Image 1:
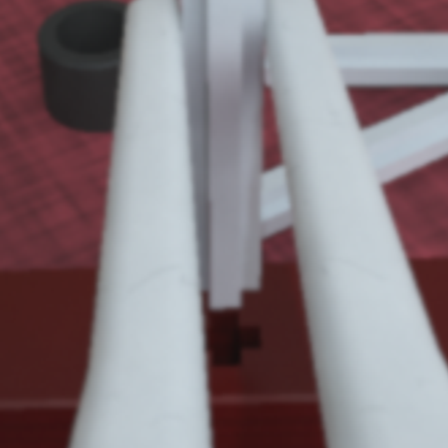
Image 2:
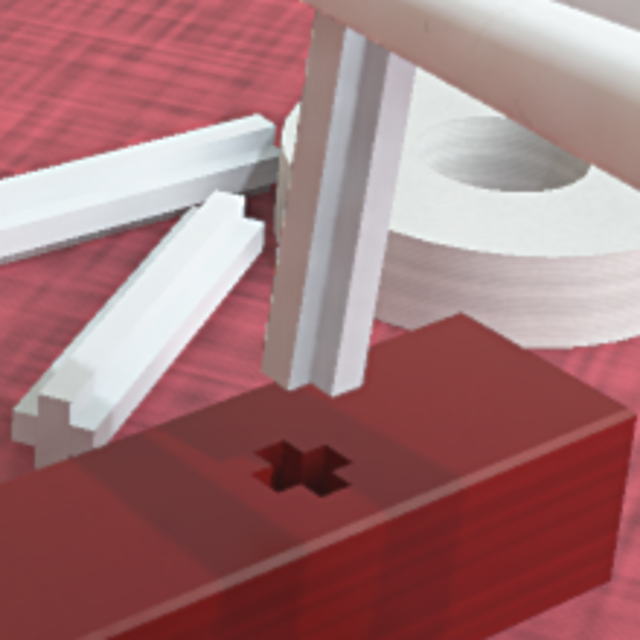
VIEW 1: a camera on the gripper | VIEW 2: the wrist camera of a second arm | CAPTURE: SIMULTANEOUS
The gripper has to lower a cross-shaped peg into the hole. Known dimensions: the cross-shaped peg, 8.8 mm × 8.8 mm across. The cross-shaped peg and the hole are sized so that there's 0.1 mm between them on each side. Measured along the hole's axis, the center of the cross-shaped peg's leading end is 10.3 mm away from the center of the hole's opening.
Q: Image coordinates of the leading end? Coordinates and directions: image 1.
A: (222, 279)
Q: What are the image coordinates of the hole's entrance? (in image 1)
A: (225, 337)
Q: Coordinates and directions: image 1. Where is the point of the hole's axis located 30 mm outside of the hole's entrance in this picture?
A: (217, 157)
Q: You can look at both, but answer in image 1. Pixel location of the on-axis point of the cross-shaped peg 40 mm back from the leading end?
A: (221, 27)
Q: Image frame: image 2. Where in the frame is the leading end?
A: (311, 367)
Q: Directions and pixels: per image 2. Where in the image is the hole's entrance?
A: (302, 468)
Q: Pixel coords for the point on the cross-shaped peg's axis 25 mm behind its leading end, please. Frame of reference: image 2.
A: (354, 109)
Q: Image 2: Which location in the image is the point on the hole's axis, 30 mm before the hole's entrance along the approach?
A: (331, 162)
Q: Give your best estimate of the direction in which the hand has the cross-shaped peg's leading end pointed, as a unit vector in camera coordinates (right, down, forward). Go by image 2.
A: [-0.10, 0.87, 0.48]
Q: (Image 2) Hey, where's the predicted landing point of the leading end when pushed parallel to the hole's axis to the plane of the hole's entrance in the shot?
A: (301, 468)
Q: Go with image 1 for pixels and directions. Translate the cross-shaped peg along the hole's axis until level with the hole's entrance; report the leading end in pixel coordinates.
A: (225, 337)
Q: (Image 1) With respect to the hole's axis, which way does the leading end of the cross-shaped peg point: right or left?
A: Left
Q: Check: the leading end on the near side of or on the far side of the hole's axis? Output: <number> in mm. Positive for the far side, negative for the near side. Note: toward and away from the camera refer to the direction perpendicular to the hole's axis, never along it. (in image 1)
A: 0.0
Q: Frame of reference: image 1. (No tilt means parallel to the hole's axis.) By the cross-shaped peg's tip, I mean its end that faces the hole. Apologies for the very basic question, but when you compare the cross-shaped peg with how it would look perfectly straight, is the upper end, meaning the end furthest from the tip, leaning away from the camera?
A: No
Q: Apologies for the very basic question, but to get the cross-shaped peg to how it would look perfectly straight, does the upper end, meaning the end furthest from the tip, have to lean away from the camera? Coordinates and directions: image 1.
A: Yes
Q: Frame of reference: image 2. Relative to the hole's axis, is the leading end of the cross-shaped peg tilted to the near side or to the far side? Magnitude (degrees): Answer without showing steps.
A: Far side, 1°
